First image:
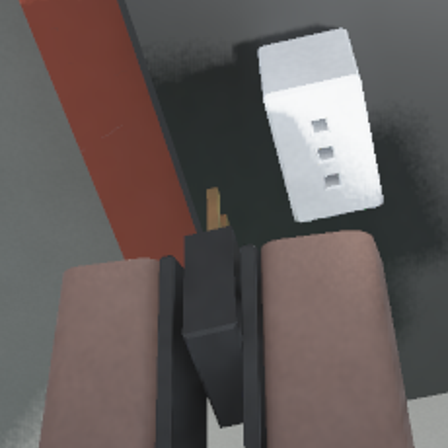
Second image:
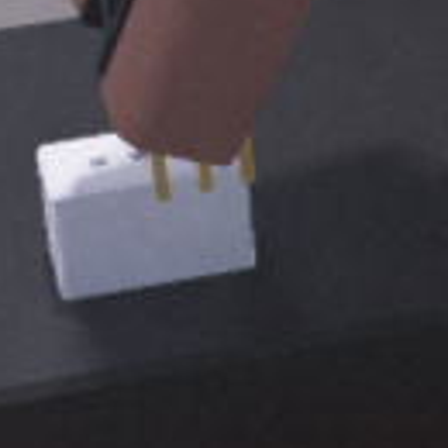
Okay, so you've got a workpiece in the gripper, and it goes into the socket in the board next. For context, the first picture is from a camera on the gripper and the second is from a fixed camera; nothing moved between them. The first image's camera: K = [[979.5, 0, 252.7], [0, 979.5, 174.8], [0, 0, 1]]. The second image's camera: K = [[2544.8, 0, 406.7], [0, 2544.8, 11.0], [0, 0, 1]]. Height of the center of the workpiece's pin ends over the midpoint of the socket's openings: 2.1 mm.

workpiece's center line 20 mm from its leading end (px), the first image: (227, 357)
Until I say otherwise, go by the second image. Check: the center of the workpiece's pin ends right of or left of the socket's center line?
right
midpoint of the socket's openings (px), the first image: (326, 154)
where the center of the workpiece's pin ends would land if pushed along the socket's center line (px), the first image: (221, 207)
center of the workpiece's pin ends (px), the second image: (206, 188)
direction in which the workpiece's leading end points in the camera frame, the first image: [-0.05, -0.55, 0.83]
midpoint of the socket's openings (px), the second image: (140, 154)
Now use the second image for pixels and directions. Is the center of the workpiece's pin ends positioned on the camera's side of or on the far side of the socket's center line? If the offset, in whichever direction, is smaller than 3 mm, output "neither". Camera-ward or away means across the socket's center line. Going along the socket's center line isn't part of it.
camera's side
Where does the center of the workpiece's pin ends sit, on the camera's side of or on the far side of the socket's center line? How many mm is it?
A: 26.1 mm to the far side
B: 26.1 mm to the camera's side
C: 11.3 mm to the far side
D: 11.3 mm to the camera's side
D
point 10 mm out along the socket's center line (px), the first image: (338, 216)
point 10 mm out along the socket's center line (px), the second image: (128, 47)
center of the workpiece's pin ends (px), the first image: (222, 219)
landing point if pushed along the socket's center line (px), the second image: (208, 211)
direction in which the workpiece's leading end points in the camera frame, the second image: [0.09, 0.90, 0.43]
